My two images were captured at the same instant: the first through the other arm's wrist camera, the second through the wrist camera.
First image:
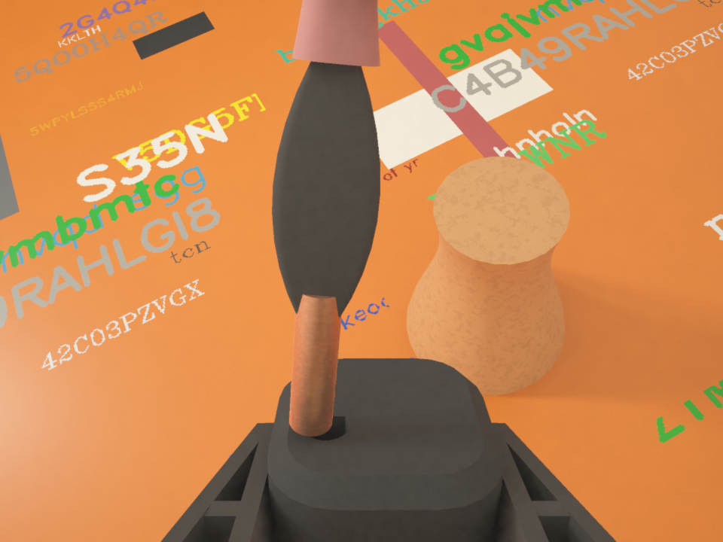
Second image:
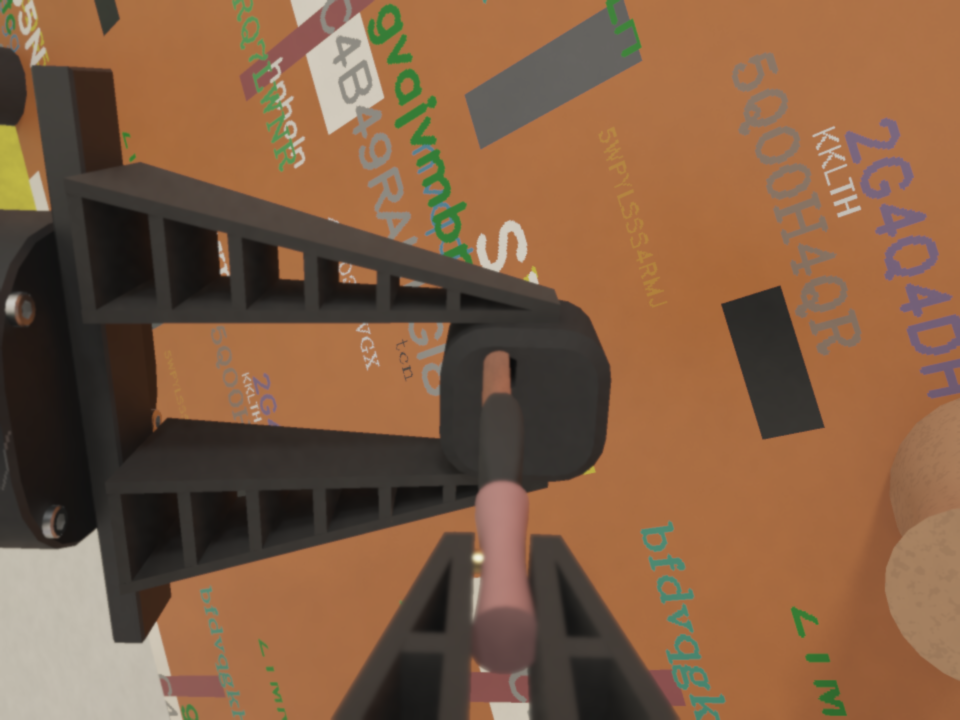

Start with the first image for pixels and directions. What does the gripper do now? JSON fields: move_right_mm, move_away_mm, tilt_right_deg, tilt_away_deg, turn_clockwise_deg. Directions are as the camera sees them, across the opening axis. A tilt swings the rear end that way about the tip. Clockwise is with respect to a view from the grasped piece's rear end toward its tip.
{"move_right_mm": 1.8, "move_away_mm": 1.0, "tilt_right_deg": -5, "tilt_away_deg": 0, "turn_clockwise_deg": 0}
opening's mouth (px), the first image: (326, 425)
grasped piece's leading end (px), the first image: (310, 423)
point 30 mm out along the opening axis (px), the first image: (319, 168)
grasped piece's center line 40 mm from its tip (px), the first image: (337, 45)
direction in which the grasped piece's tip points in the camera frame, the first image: [-0.09, 0.92, 0.39]
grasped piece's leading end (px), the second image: (499, 364)
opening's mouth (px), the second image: (506, 372)
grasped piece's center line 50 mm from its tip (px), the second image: (503, 580)
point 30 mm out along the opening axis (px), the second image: (509, 457)
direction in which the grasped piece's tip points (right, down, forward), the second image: [0.01, -0.41, 0.91]
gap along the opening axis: 1.2 mm
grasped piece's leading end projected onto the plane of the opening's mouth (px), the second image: (499, 362)
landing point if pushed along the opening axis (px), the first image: (311, 431)
